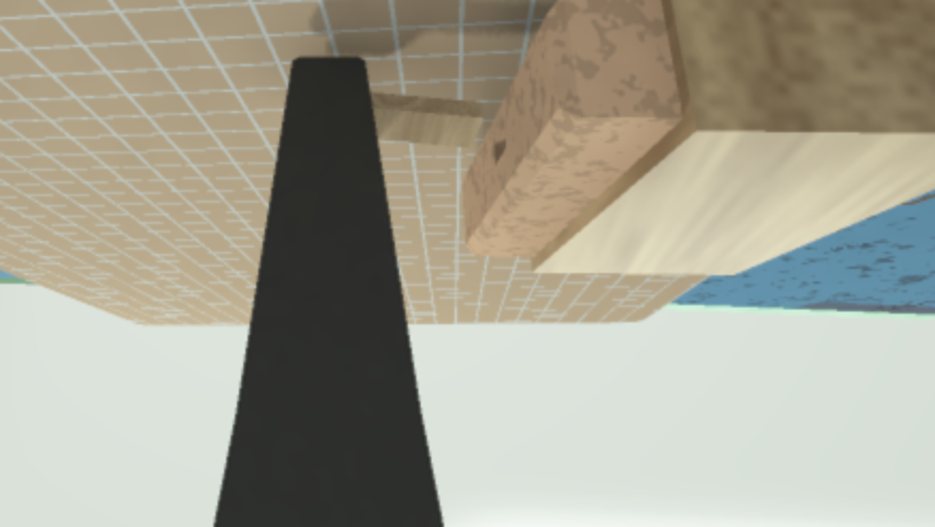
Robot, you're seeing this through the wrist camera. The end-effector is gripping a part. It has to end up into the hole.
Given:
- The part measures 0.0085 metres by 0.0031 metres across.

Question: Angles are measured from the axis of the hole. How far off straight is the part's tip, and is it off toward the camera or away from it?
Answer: 5°, away from the camera

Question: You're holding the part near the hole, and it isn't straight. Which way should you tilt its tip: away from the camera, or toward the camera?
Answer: toward

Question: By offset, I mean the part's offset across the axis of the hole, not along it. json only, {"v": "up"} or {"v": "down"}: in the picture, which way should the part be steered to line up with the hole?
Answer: {"v": "down"}

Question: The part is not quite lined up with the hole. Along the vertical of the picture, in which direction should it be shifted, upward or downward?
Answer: Downward

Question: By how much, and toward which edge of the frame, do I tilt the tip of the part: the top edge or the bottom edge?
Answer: 4° toward the top edge

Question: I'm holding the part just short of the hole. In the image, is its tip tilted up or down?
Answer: Down

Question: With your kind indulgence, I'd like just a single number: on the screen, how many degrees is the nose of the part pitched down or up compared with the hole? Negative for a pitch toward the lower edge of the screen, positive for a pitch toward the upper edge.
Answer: -4°
